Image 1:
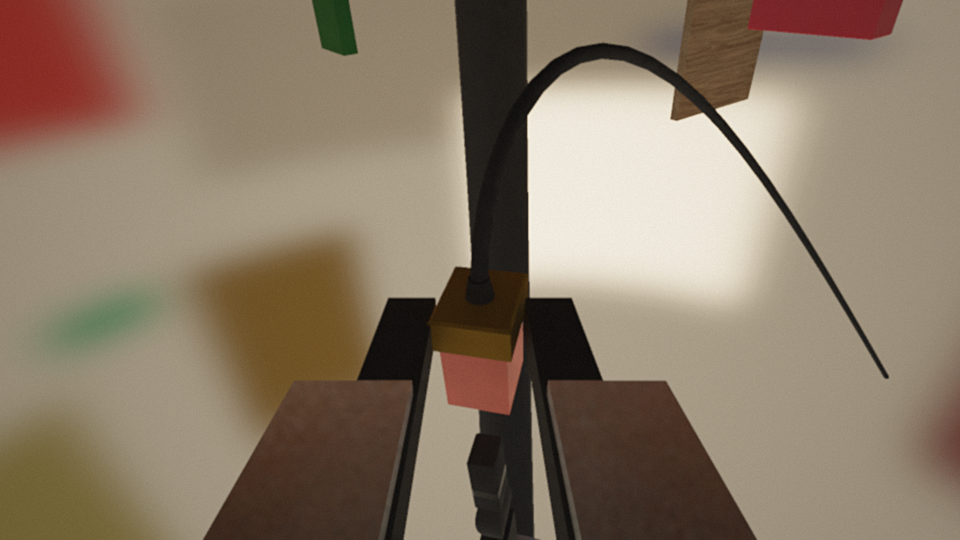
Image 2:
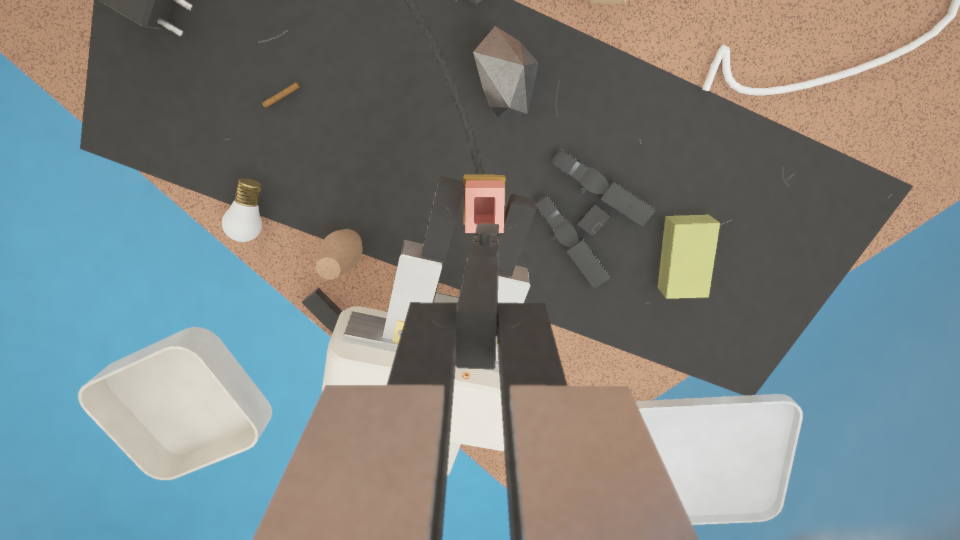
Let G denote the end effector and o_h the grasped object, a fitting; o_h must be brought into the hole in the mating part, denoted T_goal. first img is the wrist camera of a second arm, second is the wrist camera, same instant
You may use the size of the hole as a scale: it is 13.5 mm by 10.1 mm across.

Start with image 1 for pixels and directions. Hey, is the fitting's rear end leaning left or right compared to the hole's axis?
Right

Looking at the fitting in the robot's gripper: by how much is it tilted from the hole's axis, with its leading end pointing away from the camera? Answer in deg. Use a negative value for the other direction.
3

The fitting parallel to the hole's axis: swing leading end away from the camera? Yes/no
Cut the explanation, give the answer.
No

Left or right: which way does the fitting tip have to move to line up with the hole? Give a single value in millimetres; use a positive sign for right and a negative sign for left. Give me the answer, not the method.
2.8

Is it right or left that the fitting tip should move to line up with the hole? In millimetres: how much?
Right, 2.8 mm

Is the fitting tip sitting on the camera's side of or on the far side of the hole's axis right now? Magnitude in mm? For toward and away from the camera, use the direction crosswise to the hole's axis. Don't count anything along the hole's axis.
Camera's side, 5.1 mm

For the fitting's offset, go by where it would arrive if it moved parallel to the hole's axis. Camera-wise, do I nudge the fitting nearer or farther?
farther
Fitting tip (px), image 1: [484, 449]
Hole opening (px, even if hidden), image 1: [487, 380]
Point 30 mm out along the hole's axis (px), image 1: [491, 438]
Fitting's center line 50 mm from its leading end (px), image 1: [497, 530]
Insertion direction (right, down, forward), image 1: [-0.06, -0.80, -0.60]
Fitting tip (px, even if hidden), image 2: [487, 237]
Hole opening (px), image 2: [484, 210]
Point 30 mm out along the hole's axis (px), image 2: [485, 225]
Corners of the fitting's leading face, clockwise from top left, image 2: [477, 223], [498, 224], [498, 251], [477, 251]
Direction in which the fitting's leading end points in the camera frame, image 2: [0.05, -0.36, 0.93]
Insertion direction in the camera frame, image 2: [0.00, -0.32, 0.95]
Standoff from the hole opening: 28.2 mm
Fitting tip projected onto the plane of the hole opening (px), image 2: [486, 222]
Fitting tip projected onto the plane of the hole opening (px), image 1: [479, 395]
